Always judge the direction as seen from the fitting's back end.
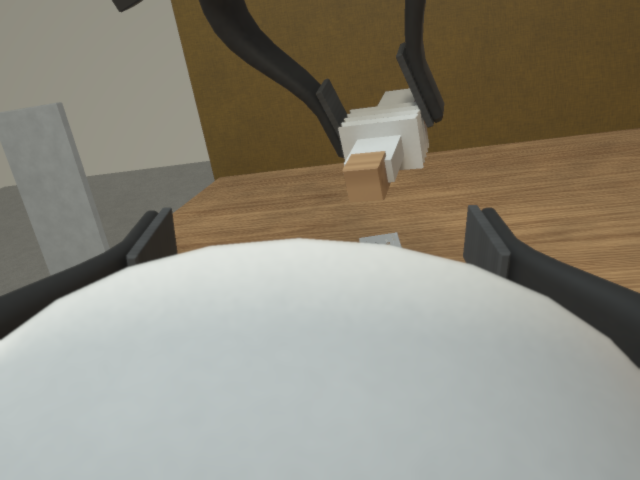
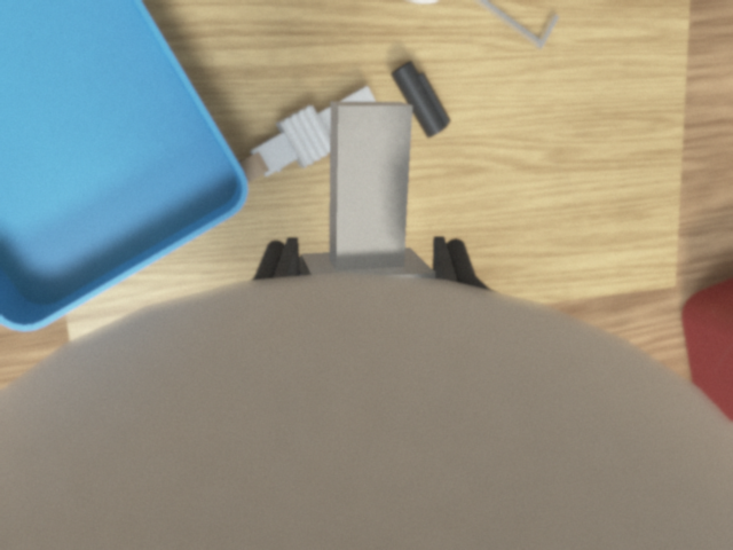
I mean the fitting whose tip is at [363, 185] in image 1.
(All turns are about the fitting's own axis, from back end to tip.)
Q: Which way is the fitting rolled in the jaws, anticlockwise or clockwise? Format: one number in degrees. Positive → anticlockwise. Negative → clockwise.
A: 15
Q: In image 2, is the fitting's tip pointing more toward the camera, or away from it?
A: away
